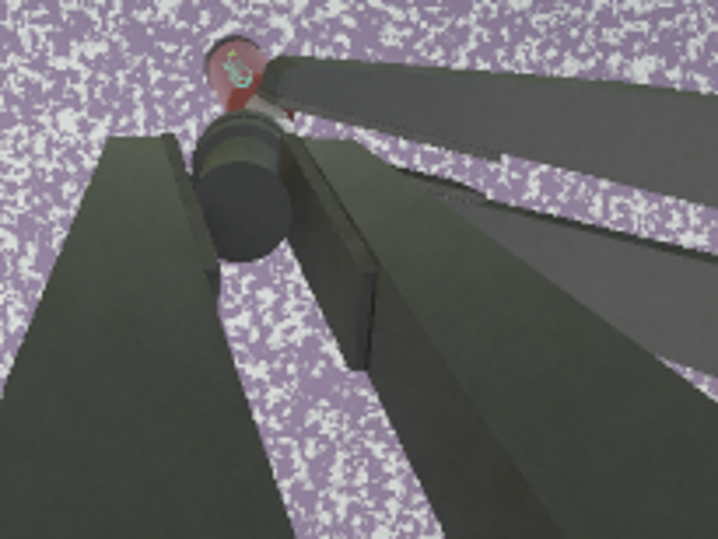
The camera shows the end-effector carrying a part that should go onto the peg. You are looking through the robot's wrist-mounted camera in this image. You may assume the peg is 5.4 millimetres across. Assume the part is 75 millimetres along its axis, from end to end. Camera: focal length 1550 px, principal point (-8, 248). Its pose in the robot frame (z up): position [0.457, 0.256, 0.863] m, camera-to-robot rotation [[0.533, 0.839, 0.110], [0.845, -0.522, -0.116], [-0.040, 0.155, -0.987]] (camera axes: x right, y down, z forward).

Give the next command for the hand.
Swing the part's tail end 6° right and 7° toward the bottom of the picture, pivoting on its leading end. Move the part 6.2 mm right and 0.7 mm toward the top of the picture. Then push it straight on.
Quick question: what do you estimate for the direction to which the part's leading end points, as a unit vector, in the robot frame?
[0.09, 0.09, -0.99]
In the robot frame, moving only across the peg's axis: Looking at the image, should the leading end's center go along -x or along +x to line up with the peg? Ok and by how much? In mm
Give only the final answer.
+x, 2.7 mm
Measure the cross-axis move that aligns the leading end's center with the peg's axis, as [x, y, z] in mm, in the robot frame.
[2.7, 5.6, 0.2]
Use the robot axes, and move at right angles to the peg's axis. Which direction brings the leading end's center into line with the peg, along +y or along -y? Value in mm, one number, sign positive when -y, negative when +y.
-5.6
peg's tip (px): (279, 136)
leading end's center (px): (244, 156)
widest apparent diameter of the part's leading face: 97 px
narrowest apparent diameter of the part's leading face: 95 px
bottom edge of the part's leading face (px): (242, 204)
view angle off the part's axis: 4°
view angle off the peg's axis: 13°
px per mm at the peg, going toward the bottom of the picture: 6.7
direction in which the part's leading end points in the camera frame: [0.16, -0.13, 0.98]
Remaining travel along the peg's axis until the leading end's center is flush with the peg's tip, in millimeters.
Hard to tell from nearly end-on: about 1 to 25 mm. A look from the side would settle it.
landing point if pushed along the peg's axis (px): (236, 141)
